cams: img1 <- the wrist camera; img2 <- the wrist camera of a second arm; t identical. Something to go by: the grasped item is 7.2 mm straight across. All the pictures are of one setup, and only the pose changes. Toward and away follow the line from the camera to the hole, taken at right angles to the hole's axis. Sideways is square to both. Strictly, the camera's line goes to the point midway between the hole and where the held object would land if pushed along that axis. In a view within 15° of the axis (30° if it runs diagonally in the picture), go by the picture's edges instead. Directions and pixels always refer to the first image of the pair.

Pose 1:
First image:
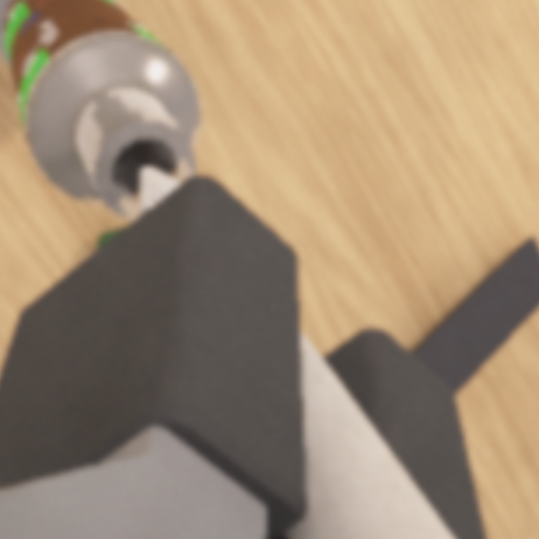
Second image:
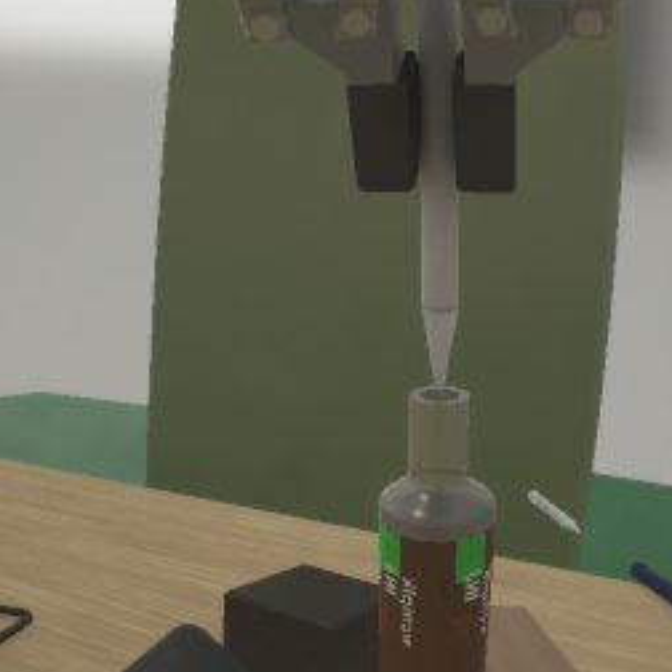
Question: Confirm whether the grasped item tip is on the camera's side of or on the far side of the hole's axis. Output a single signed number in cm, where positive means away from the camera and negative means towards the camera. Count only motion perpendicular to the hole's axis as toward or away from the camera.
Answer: 0.0
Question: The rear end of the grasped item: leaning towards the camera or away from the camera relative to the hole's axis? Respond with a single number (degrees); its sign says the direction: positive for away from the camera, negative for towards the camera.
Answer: 0.0
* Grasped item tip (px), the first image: x=147, y=173

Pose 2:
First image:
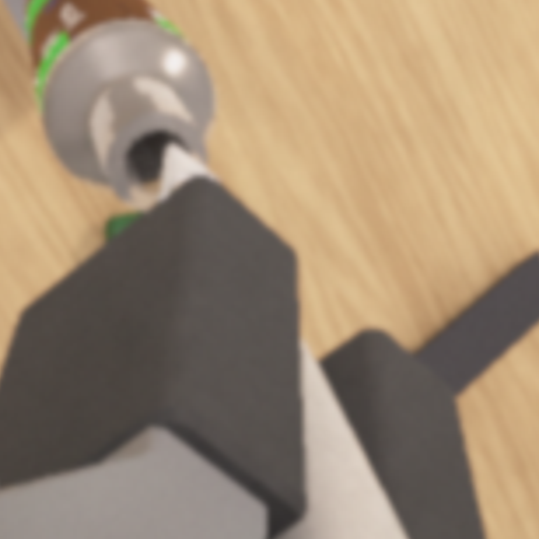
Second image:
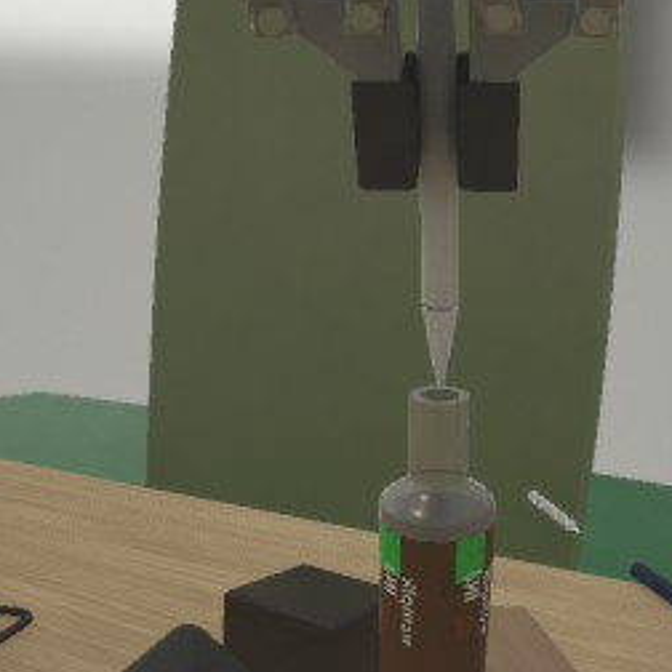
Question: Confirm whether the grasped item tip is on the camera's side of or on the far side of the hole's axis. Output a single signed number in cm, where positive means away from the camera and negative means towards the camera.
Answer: -0.1
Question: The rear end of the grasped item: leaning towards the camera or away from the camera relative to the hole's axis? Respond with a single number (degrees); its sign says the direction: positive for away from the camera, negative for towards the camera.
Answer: +0.7
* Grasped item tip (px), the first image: x=172, y=151

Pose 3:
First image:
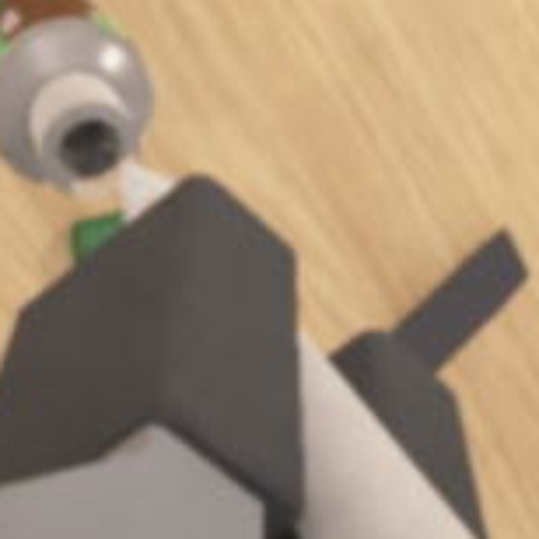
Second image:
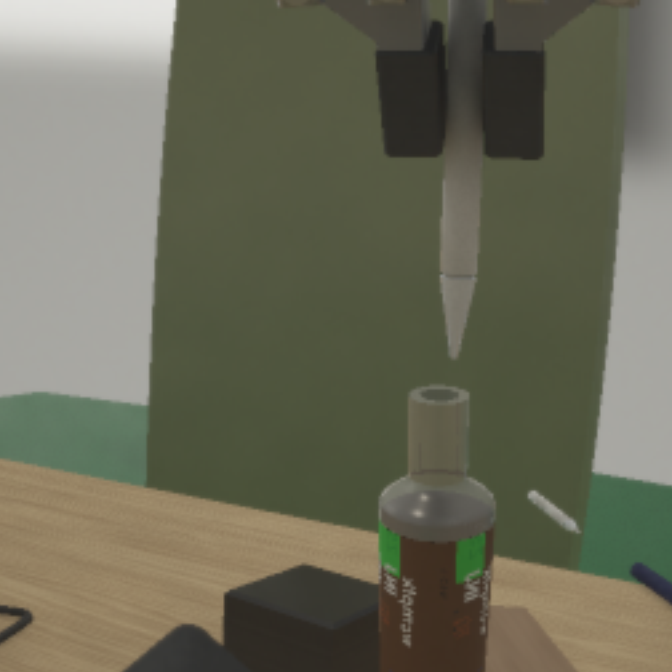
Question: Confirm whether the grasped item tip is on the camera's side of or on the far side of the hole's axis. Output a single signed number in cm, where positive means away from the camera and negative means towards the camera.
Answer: +0.2
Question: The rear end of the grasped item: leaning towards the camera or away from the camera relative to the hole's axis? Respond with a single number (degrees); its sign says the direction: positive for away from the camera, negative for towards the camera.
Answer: +1.6
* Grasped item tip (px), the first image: x=127, y=169

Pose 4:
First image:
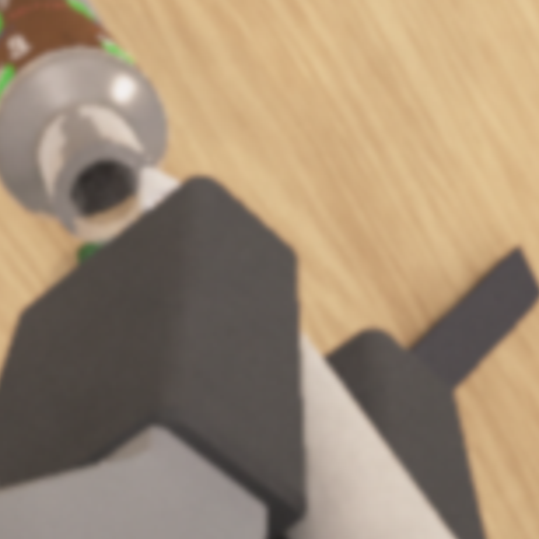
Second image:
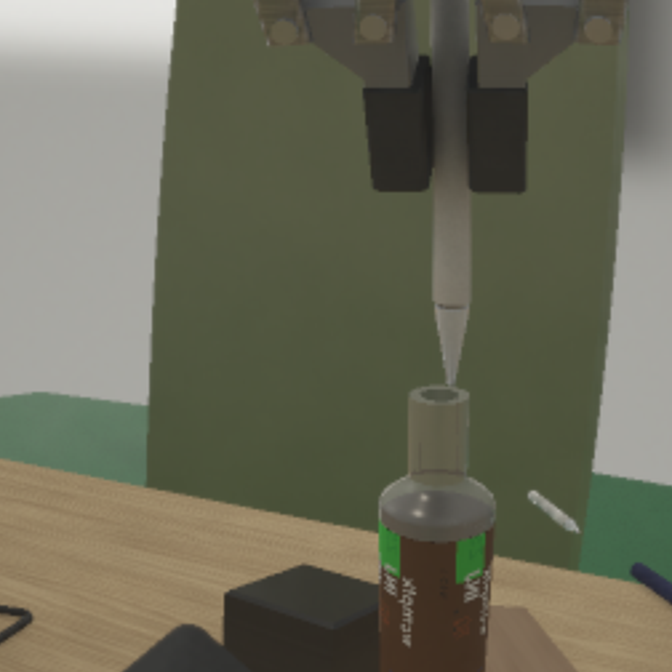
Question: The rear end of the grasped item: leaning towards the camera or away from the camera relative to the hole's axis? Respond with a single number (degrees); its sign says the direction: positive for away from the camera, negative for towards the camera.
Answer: 0.0
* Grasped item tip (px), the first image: x=147, y=173

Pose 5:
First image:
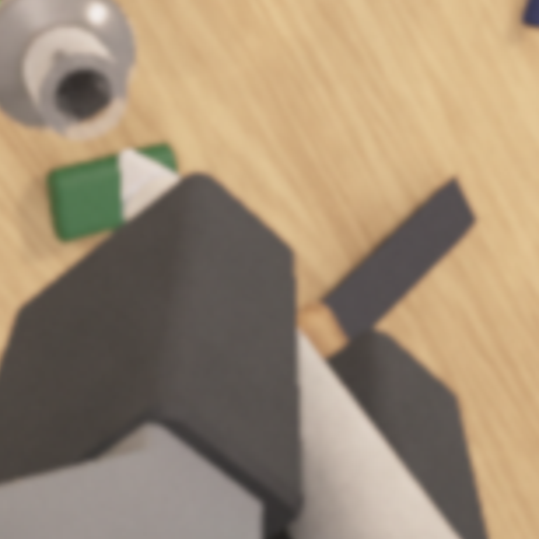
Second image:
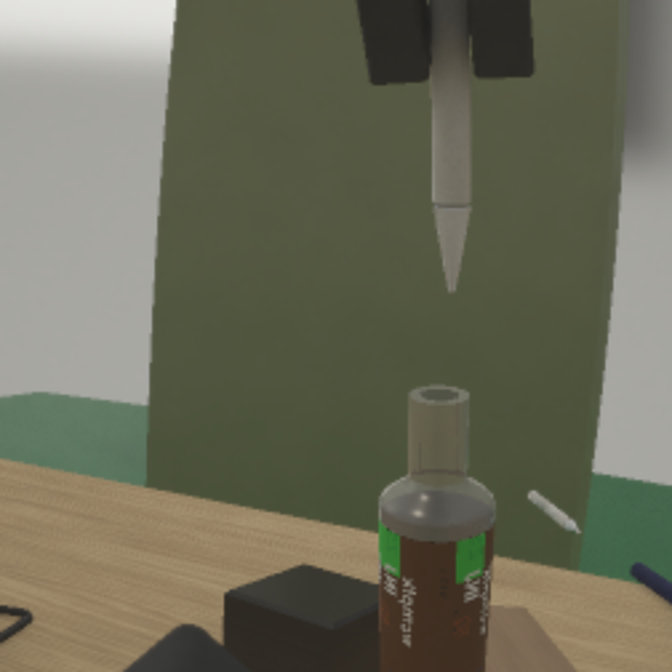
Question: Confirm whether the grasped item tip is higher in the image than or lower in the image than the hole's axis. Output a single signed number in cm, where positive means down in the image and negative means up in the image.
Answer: +0.2
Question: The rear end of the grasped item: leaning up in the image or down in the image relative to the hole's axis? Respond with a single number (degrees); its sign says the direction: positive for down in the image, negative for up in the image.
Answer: 0.0
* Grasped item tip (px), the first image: x=127, y=155
